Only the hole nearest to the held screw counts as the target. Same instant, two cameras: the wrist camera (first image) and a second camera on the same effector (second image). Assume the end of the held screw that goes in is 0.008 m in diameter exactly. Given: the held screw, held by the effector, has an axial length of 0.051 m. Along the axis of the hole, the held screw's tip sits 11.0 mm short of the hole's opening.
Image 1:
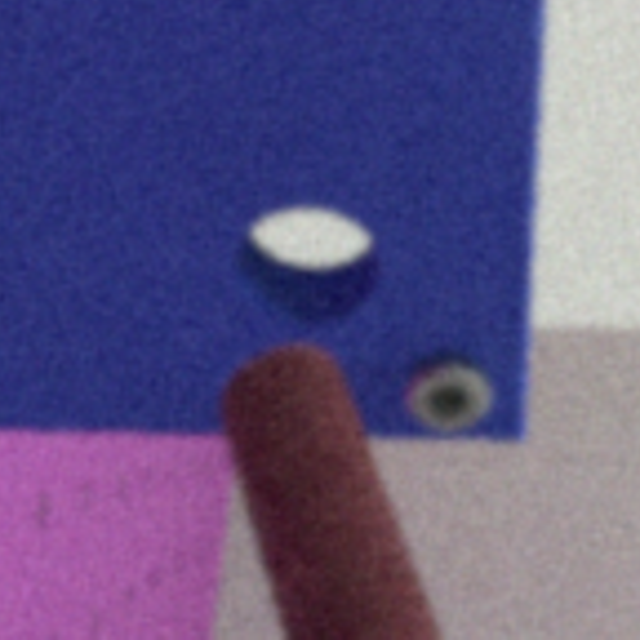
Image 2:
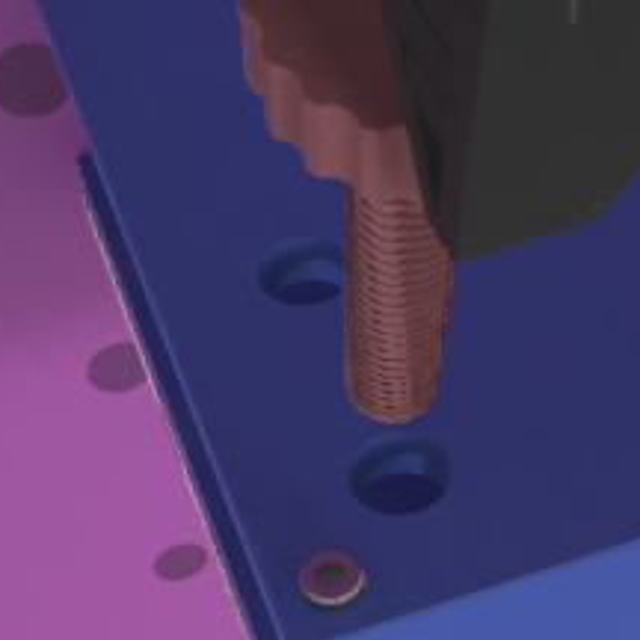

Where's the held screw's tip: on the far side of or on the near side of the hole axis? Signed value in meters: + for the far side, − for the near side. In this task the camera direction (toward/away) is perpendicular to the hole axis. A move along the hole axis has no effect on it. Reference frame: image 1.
0.0000
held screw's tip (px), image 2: (390, 381)
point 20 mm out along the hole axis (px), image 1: (282, 512)
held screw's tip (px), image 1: (279, 391)
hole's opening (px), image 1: (307, 268)
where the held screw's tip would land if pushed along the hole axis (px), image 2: (396, 465)
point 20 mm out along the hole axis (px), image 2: (387, 310)
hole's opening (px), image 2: (399, 473)
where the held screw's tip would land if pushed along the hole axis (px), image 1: (293, 266)

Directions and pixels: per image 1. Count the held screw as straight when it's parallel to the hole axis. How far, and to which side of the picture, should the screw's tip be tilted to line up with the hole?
19° to the right

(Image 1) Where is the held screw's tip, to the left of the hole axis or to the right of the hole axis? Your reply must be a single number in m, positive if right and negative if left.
-0.0009
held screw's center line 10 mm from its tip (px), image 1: (323, 522)
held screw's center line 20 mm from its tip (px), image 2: (399, 265)
